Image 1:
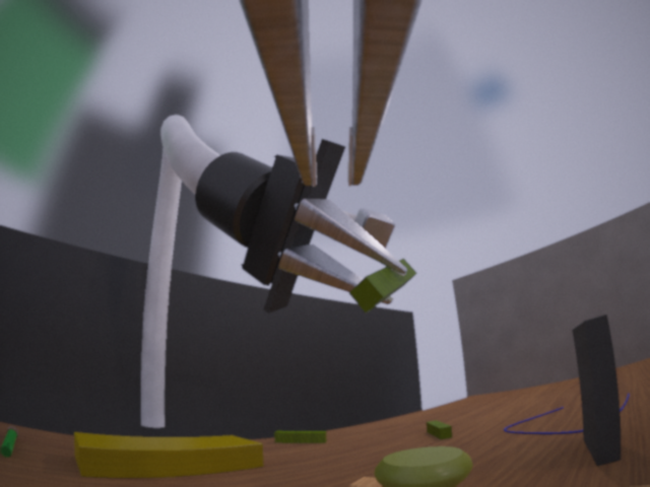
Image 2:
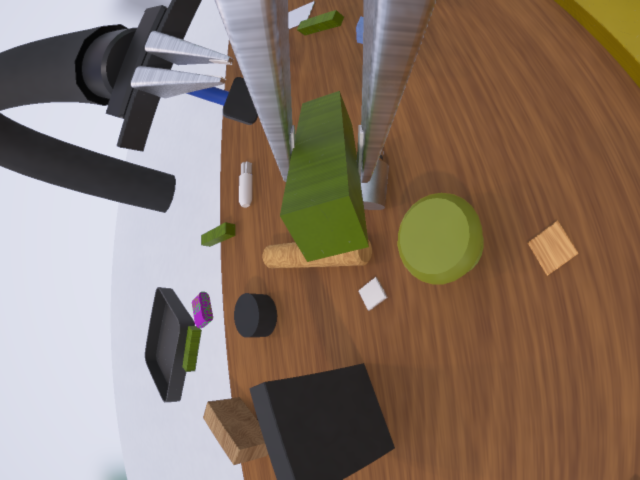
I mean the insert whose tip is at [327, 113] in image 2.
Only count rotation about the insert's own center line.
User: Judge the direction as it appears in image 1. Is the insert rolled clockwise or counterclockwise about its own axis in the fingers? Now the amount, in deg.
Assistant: 20 degrees clockwise

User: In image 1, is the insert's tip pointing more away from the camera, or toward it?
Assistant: toward

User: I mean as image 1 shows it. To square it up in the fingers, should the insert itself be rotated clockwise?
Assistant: no
